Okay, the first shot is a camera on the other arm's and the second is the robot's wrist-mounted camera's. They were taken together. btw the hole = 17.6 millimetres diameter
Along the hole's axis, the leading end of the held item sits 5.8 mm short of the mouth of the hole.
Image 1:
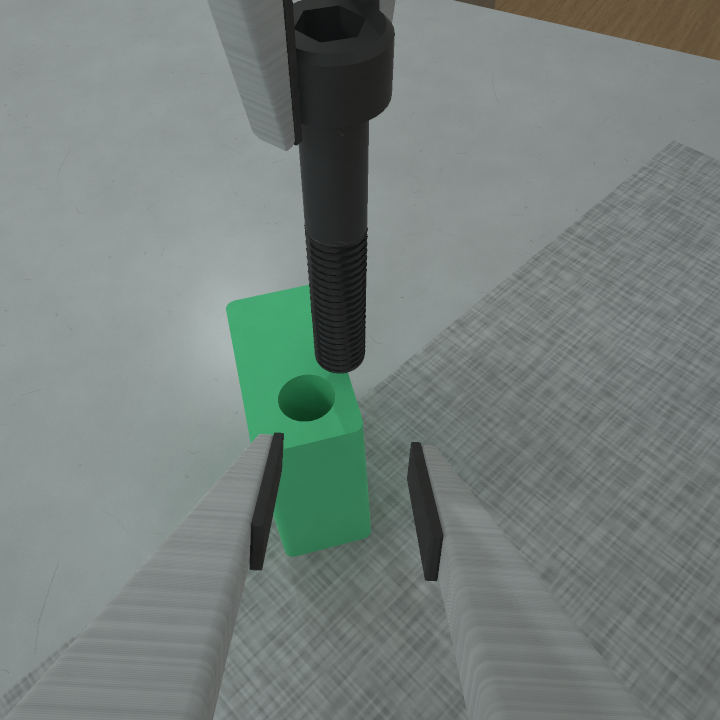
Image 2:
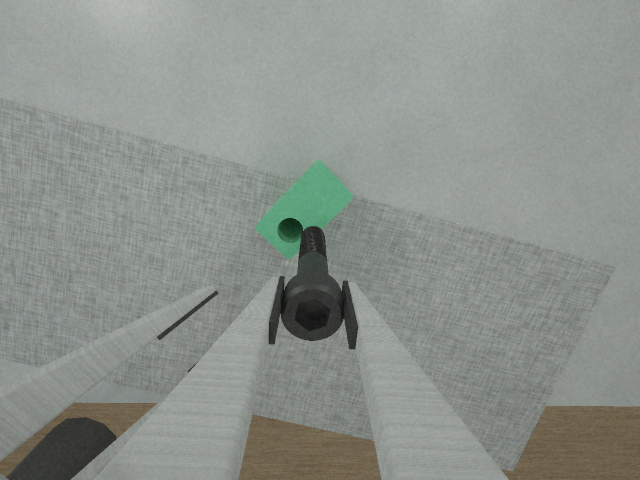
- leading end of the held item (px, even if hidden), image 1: (339, 354)
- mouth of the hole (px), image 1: (306, 397)
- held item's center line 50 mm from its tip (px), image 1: (336, 233)
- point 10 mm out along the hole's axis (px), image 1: (302, 377)
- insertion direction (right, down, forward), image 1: [0.04, 0.62, 0.78]
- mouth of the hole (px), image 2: (290, 230)
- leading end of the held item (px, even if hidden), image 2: (313, 236)
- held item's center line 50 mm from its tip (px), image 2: (312, 264)
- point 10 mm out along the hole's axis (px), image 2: (289, 234)
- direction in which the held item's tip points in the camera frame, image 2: [-0.02, -0.30, 0.95]
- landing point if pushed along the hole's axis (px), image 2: (313, 234)
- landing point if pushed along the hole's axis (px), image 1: (341, 365)
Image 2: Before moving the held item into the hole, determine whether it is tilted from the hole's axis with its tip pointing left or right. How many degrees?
left, 0.4°
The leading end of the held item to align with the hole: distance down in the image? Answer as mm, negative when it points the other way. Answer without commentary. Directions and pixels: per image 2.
-2.9
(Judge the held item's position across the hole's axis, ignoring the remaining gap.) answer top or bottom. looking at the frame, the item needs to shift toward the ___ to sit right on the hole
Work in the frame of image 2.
top
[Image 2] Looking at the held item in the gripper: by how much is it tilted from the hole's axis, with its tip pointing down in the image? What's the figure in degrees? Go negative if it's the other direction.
-3.0
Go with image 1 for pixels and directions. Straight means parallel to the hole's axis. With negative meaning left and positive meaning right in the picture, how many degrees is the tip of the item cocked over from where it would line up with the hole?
-2.6°
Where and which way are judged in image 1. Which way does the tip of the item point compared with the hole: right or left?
Left
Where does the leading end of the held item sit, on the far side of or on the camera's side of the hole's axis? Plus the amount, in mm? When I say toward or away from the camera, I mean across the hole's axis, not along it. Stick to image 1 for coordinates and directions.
far side, 10.2 mm
